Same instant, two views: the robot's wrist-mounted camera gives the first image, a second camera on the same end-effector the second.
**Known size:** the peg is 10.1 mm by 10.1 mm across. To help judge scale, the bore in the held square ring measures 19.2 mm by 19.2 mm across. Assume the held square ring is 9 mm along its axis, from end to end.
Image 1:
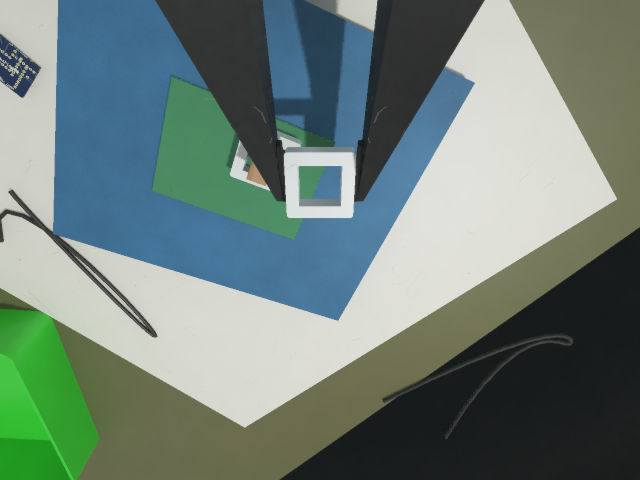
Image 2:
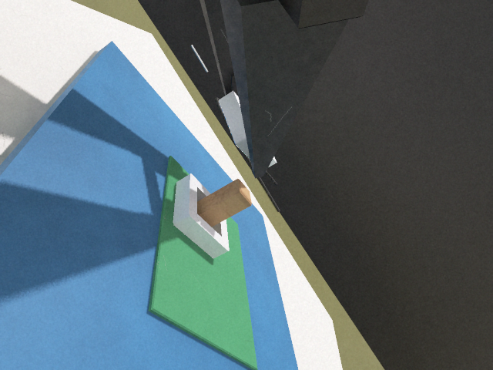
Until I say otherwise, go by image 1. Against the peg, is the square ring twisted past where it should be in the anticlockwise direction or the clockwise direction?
anticlockwise
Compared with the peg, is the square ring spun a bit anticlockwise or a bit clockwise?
anticlockwise
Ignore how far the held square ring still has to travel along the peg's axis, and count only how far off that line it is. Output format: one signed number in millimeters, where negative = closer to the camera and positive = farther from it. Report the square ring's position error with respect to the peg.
-7
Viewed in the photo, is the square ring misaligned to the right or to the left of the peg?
Right
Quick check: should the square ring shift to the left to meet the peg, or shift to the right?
It should shift to the left.
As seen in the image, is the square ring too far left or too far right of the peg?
Too far right
